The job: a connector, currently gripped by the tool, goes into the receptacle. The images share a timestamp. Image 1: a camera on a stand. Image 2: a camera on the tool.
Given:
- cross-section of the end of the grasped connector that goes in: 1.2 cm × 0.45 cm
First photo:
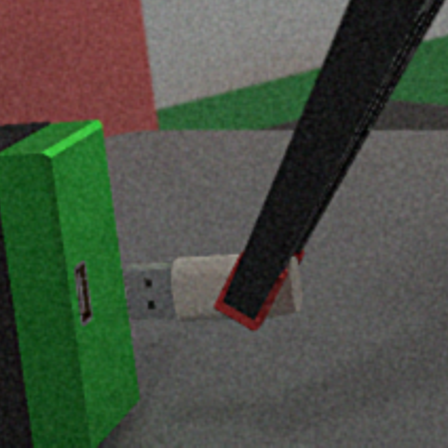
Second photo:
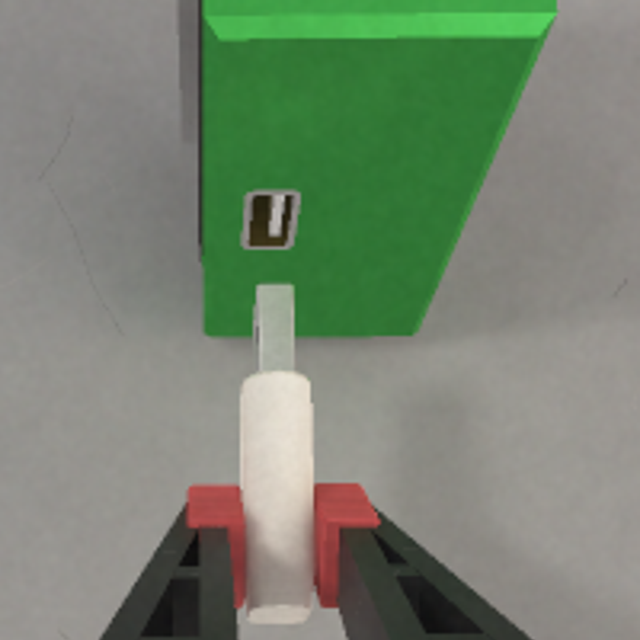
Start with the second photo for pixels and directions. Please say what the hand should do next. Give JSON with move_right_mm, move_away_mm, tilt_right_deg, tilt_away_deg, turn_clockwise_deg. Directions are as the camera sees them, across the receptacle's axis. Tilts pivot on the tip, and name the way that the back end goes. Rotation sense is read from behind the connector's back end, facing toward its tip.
{"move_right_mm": 0.0, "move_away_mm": -0.3, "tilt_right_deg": 0, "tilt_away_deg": 0, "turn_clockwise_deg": 0}

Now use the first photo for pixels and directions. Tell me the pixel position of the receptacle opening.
[83, 293]

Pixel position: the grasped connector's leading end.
[130, 292]

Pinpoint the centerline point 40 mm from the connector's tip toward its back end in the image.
[294, 284]

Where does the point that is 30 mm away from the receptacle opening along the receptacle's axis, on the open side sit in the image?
[203, 287]

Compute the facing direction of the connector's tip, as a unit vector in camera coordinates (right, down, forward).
[-0.96, 0.11, 0.27]

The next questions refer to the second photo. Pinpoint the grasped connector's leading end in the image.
[272, 305]

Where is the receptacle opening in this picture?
[270, 221]

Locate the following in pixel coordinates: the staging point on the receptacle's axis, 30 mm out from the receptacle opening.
[275, 437]

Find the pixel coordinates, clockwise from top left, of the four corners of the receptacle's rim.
[252, 194], [294, 194], [286, 246], [248, 246]

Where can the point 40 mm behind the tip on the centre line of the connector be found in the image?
[278, 610]

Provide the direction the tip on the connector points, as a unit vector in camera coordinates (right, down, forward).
[0.00, -0.97, 0.25]

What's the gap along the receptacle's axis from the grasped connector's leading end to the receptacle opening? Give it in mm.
11.9 mm

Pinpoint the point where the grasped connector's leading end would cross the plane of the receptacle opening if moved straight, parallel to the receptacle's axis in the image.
[270, 222]

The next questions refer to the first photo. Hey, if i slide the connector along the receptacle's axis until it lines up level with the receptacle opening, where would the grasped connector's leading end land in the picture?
[83, 294]
